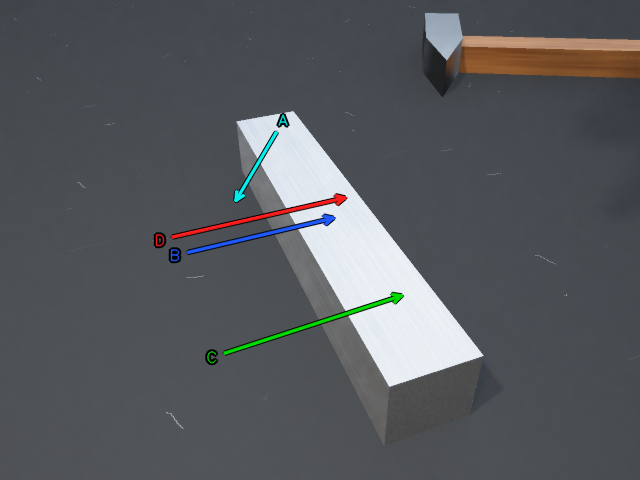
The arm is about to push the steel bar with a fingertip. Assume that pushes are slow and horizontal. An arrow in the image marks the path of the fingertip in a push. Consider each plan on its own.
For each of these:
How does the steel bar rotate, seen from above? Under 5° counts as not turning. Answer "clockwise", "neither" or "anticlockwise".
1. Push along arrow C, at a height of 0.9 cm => anticlockwise
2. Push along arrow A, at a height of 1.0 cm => anticlockwise
